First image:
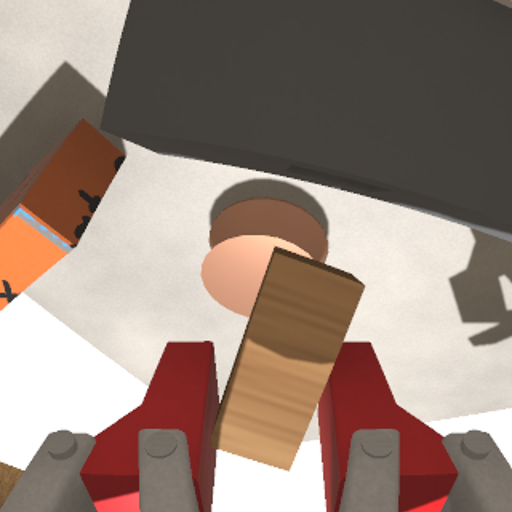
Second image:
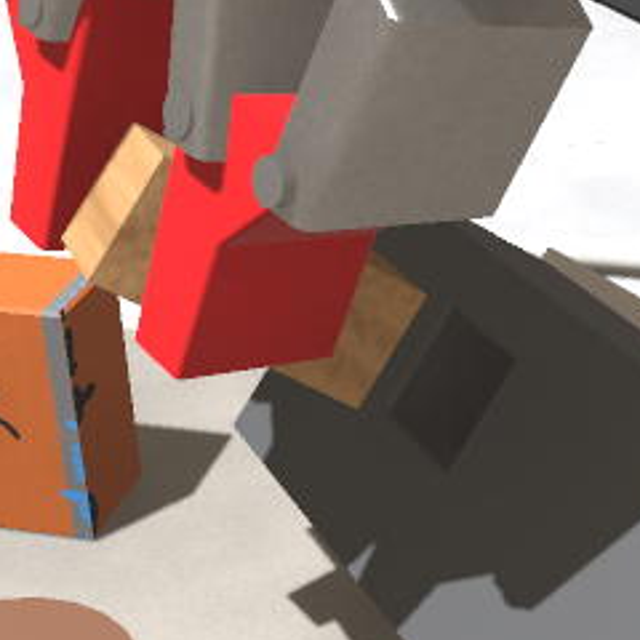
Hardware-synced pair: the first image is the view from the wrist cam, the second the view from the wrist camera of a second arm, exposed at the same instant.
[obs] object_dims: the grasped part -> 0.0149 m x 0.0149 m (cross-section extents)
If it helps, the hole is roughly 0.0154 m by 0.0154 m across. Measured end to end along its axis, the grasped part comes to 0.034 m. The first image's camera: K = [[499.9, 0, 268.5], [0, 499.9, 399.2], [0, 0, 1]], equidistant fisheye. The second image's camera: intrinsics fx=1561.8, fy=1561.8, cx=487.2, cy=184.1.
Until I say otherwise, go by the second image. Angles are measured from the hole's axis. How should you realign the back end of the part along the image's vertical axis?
Tilt it down

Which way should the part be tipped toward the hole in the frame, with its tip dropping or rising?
rising

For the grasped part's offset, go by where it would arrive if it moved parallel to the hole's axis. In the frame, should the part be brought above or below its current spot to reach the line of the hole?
Below

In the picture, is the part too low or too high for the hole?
It's too high in the picture.

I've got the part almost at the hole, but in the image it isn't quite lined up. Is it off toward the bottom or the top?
top

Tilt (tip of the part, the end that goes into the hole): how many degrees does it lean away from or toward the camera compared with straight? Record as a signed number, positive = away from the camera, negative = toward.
-7°

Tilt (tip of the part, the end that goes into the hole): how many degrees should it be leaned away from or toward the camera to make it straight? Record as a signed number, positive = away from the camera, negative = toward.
7°

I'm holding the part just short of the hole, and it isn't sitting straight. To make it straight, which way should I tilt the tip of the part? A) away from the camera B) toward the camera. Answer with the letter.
A
